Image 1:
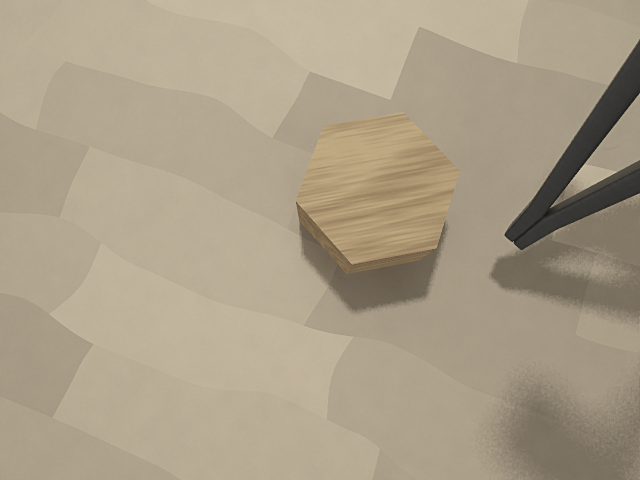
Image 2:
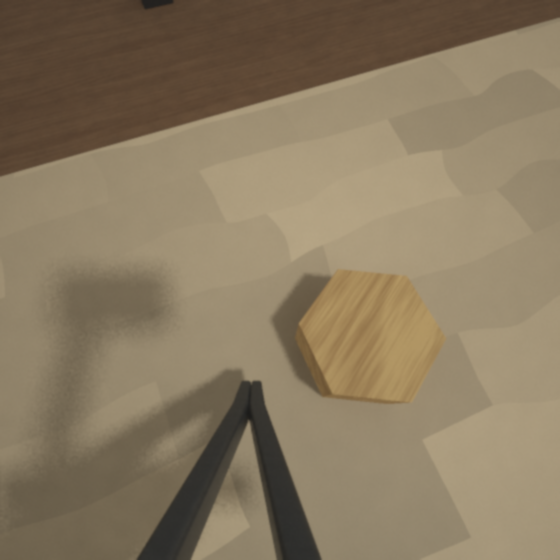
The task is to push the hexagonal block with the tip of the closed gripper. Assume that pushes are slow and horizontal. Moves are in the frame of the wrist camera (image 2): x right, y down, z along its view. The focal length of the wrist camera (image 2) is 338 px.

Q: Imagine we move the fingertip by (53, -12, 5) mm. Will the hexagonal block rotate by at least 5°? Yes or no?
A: Yes
